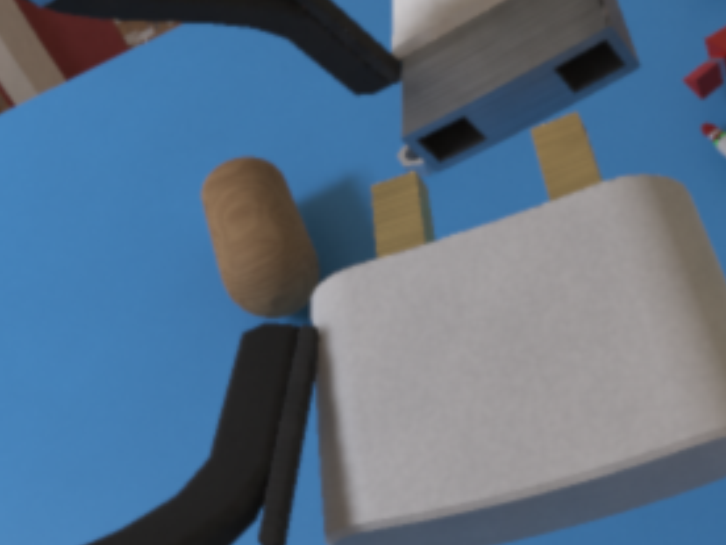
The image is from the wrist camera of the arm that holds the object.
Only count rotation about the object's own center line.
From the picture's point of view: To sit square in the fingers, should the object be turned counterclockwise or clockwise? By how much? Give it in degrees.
21° clockwise
